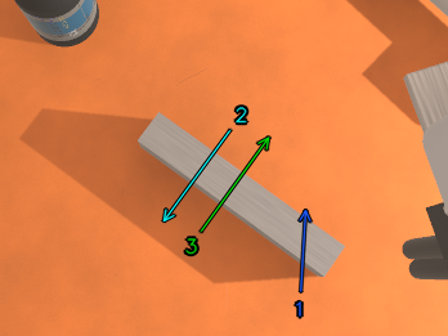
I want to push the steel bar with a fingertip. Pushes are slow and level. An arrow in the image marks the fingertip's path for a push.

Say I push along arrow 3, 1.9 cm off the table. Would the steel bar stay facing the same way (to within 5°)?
No.
